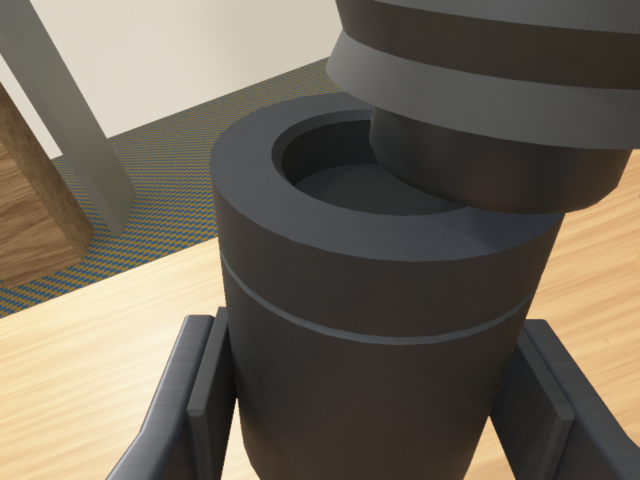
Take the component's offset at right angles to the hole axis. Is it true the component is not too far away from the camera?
Yes

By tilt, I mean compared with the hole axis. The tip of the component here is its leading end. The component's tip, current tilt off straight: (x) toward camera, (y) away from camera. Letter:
x

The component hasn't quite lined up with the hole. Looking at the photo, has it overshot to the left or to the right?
It has overshot to the right.

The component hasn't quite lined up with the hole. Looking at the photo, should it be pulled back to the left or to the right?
It should be pulled back to the left.

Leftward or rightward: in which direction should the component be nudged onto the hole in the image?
Leftward
